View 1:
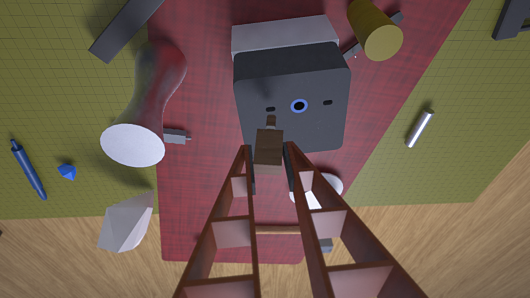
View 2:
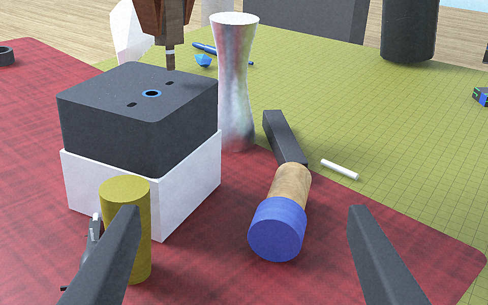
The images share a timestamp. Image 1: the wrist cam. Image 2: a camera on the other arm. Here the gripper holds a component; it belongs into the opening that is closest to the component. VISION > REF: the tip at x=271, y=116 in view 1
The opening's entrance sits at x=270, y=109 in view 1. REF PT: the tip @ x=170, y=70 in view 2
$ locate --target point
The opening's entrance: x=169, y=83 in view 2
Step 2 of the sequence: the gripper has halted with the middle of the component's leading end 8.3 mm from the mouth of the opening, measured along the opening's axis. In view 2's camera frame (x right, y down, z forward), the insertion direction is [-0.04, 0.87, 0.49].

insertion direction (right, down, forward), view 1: [-0.07, -0.71, 0.70]
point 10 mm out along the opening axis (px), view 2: x=169, y=66
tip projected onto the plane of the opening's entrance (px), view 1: x=270, y=107
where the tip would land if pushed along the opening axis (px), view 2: x=171, y=83
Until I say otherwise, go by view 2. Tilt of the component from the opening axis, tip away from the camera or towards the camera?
towards
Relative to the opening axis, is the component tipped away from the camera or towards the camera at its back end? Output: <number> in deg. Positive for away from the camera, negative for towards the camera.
11
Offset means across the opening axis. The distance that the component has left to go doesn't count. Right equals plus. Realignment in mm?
-1.0 mm
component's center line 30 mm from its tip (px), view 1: x=268, y=156
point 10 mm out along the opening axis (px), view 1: x=271, y=119
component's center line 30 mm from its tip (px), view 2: x=168, y=15
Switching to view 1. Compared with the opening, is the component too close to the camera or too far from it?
Too close
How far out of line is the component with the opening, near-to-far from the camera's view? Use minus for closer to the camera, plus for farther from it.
-1.2 mm
